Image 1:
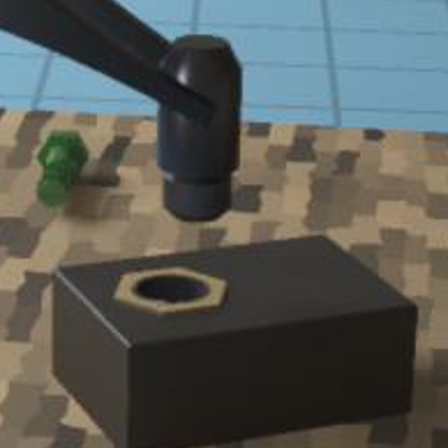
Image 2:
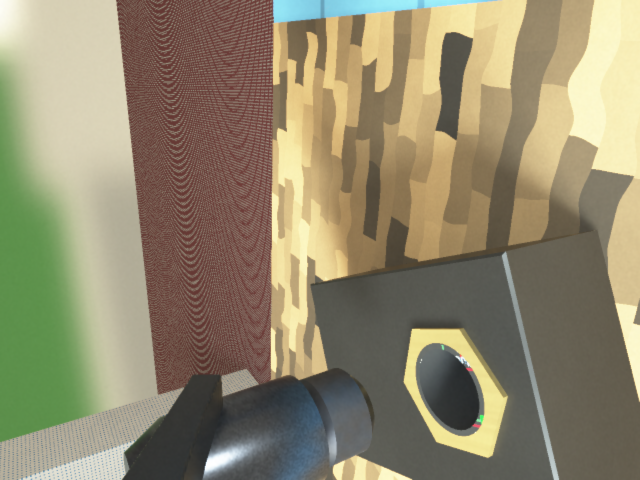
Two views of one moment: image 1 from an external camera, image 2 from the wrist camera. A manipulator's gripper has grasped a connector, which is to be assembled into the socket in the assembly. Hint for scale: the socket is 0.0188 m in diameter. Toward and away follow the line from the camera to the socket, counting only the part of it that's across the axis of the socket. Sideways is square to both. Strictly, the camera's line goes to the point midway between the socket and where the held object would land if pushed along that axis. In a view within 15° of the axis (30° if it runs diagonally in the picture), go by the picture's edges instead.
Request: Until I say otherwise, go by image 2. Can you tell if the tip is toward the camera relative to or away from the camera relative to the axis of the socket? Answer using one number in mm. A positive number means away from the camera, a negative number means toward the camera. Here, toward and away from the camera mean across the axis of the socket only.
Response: +5.1
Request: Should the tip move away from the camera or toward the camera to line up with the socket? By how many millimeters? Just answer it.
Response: toward, 5.1 mm
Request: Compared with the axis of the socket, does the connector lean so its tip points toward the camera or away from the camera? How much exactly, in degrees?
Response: 0 degrees
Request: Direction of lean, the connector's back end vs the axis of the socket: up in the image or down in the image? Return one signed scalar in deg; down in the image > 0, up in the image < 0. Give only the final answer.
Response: 0
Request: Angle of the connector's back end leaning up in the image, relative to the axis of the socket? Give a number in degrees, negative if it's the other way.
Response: 0
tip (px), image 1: (196, 215)
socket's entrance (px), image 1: (170, 289)
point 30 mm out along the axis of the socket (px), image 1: (173, 182)
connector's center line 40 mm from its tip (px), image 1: (200, 68)
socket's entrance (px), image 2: (447, 388)
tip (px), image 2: (357, 405)
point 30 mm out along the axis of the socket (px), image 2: (338, 433)
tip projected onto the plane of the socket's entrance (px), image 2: (427, 377)
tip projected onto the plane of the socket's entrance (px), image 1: (194, 288)
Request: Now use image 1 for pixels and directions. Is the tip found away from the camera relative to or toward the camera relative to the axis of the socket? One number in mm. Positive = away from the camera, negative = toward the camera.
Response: +0.5
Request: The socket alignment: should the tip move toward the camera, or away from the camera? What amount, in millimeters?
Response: toward, 0.5 mm
